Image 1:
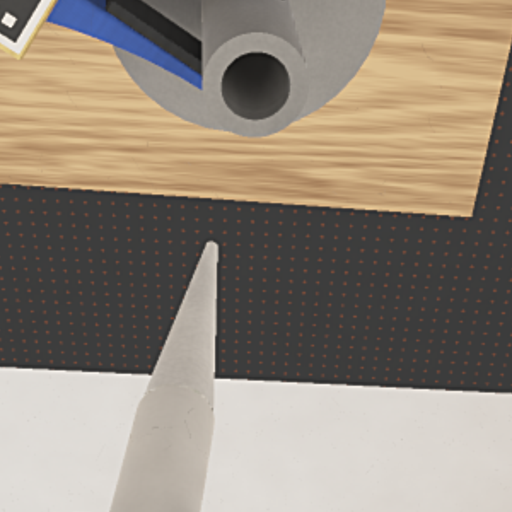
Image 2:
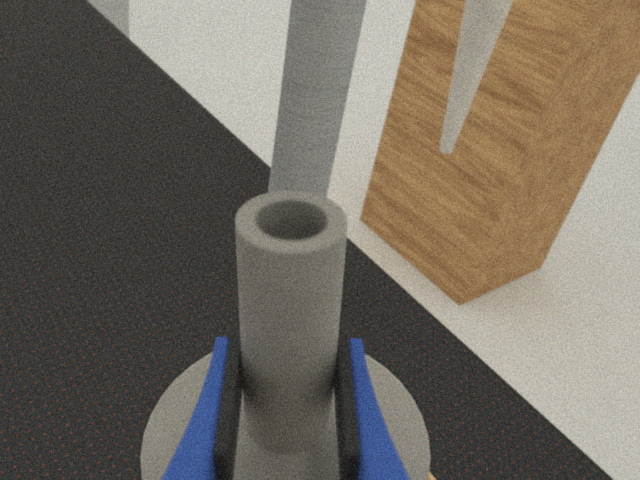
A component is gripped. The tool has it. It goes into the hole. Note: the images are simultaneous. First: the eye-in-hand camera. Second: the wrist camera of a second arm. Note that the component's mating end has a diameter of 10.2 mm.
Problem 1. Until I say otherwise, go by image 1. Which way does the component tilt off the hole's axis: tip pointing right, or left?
right
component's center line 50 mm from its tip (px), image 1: [174, 422]
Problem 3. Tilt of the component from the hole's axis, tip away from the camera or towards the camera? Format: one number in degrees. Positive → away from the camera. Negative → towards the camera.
1
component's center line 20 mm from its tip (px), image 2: [479, 31]
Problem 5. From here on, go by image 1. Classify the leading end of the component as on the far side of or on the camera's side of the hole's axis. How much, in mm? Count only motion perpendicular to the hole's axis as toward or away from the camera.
far side, 24.8 mm
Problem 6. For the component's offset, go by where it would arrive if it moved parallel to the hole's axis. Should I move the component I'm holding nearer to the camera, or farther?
I should move it nearer.
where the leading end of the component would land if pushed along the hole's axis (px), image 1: [211, 224]
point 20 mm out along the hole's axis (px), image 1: [261, 132]
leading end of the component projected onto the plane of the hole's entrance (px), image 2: [437, 194]
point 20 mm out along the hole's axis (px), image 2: [294, 100]
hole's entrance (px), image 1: [255, 86]
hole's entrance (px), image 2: [291, 219]
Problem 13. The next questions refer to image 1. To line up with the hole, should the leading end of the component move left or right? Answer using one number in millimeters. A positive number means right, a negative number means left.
9.3
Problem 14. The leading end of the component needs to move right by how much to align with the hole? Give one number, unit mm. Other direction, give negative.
9.3
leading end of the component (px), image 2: [445, 150]
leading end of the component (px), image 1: [211, 246]
